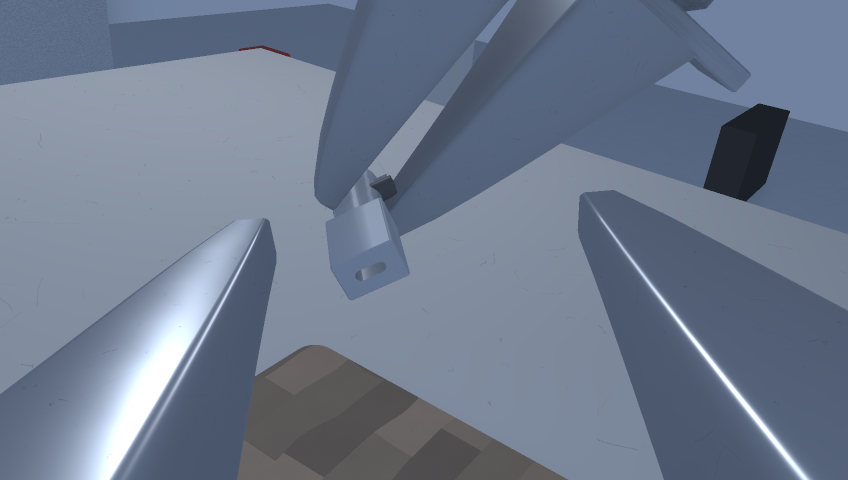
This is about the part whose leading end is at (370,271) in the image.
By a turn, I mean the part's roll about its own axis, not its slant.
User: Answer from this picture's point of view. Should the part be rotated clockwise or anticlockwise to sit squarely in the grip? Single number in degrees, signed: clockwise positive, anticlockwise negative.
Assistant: -30

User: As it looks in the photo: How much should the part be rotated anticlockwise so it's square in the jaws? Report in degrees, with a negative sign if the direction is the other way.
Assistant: 30
